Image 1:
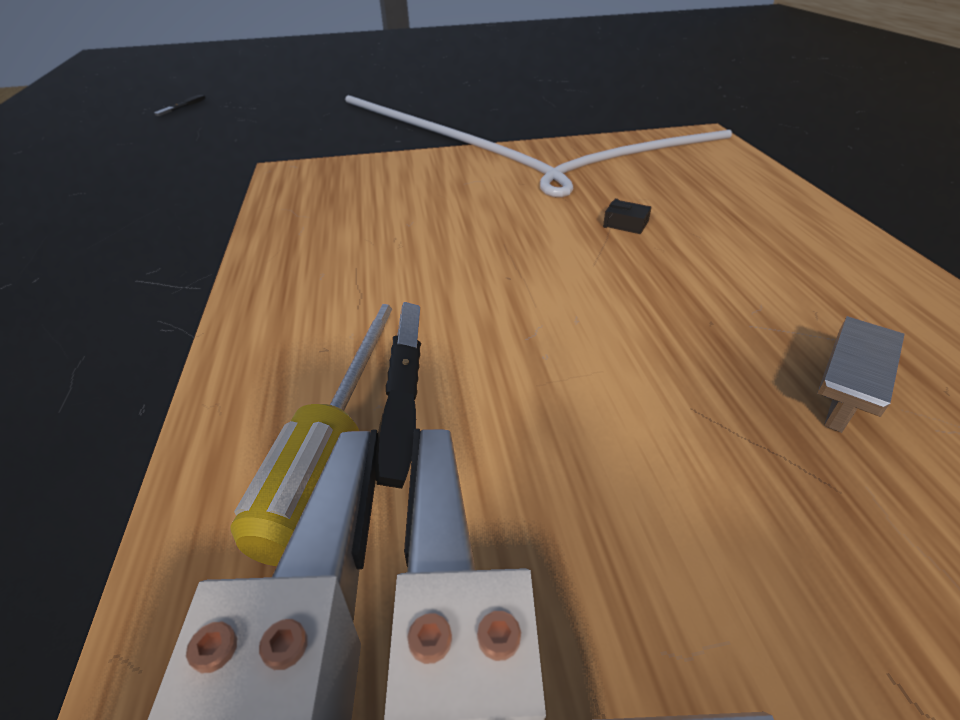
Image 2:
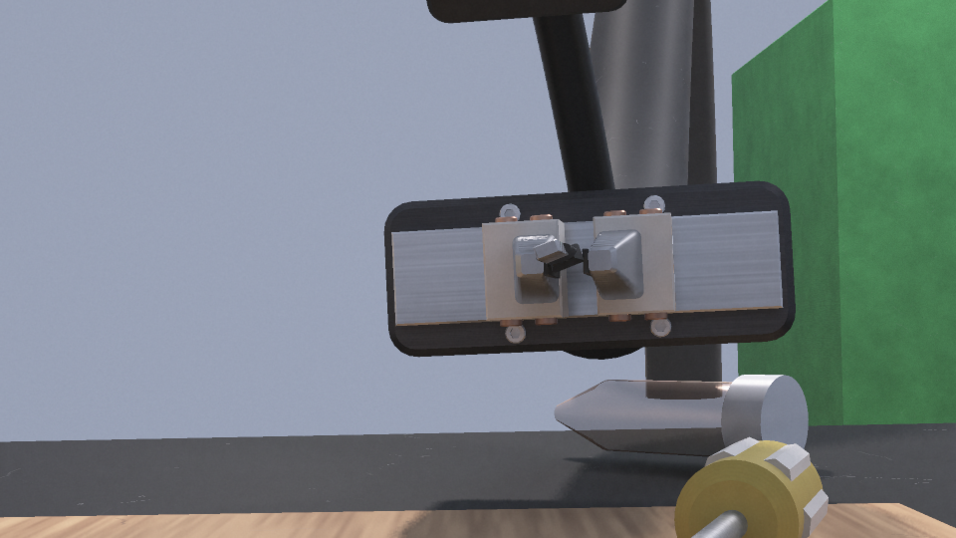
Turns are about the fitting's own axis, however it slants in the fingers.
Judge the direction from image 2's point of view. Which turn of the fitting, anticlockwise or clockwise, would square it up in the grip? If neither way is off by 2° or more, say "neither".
Clockwise

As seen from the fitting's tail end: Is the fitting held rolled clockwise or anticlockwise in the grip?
Clockwise

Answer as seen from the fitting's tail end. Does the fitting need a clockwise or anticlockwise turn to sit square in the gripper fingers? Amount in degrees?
Anticlockwise, 19°
